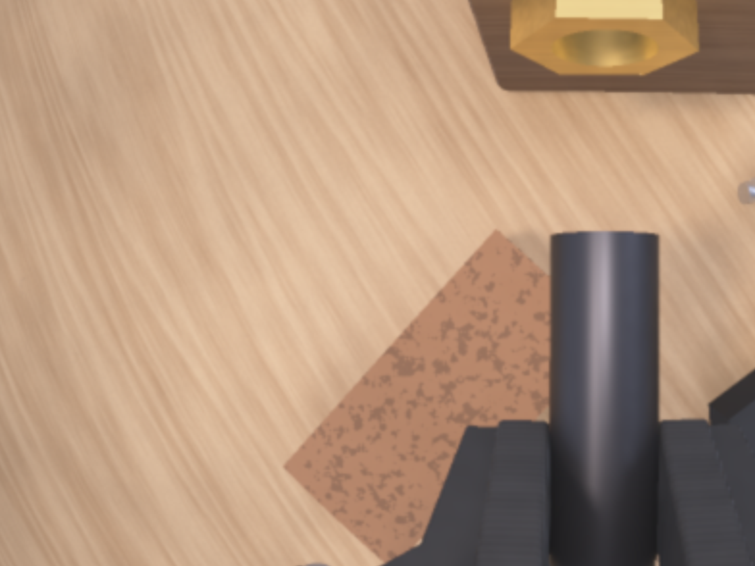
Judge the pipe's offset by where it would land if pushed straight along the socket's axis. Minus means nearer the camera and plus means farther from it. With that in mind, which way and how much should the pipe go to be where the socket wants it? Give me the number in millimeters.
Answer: -1.7 mm

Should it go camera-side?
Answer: Yes.

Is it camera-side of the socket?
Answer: No.
